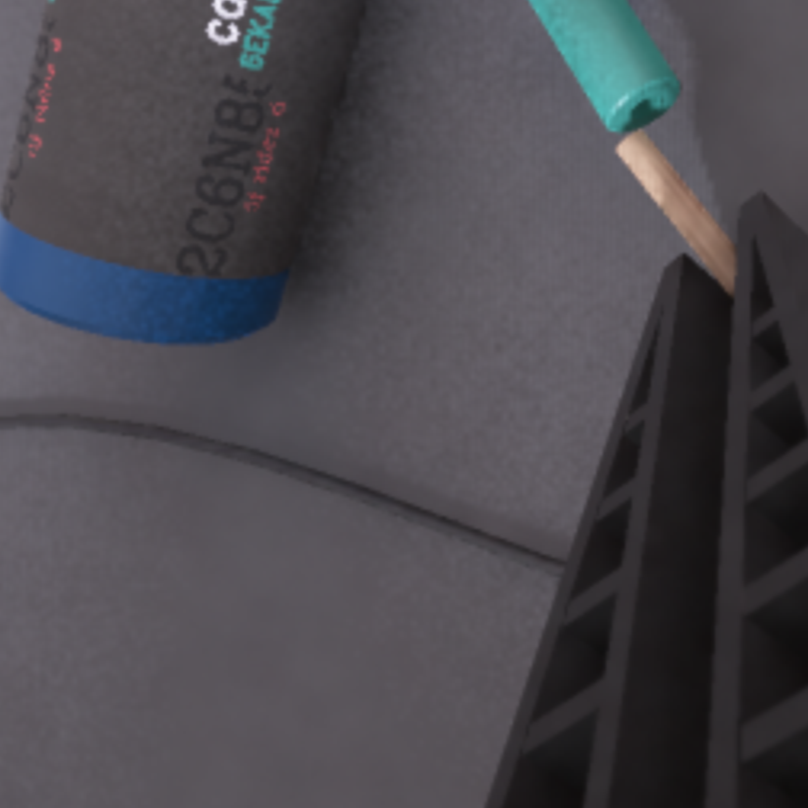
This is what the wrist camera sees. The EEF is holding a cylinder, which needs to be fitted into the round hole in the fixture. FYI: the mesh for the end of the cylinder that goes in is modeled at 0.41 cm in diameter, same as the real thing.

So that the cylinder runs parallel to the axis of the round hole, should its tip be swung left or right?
Right
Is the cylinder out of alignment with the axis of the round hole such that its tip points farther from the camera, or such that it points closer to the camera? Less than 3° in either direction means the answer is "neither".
Closer
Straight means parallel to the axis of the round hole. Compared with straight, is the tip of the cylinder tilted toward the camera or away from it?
The tip is tilted 7° toward the camera.
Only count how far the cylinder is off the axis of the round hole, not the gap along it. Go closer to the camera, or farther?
Closer.
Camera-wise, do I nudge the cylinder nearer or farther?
nearer
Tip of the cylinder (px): [630, 141]
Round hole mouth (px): [645, 107]
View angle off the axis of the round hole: 66°
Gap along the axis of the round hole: 1.8 mm
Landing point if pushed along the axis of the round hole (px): [622, 129]
